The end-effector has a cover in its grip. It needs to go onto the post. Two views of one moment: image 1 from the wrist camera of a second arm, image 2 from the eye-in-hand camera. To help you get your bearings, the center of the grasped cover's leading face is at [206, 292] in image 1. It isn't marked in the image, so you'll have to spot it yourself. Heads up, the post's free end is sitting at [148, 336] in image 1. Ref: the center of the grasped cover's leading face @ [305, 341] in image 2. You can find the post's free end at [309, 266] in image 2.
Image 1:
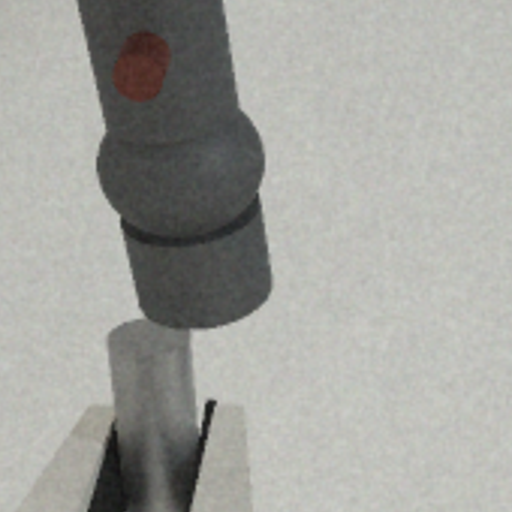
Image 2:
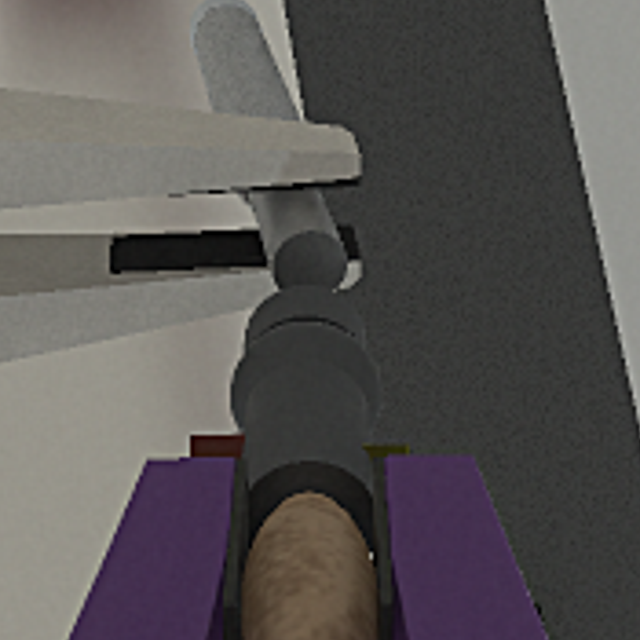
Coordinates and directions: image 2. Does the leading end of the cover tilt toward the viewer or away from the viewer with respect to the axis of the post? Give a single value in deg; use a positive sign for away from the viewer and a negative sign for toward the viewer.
7
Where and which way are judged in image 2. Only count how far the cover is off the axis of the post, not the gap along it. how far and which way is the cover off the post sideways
3.7 mm left
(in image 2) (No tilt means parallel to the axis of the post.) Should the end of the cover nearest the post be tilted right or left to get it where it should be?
left
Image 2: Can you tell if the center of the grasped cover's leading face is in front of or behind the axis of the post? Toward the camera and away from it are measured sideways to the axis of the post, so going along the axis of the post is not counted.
Behind
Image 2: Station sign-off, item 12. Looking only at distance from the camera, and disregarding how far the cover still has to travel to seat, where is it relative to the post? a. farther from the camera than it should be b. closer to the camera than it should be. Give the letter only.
a
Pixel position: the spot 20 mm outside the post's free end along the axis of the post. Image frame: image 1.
[133, 180]
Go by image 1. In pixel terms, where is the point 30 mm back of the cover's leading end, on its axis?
[160, 50]
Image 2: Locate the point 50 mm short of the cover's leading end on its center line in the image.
[308, 533]
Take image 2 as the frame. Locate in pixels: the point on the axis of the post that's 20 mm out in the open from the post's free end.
[334, 333]
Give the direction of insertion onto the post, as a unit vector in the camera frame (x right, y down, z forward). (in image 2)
[-0.16, -0.39, 0.91]
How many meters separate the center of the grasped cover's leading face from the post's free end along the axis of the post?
0.0067 m
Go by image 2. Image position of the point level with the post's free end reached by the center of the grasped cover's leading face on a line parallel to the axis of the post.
[298, 319]
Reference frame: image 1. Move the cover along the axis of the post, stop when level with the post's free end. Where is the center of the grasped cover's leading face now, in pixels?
[209, 343]
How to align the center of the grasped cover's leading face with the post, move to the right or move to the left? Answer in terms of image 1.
Left
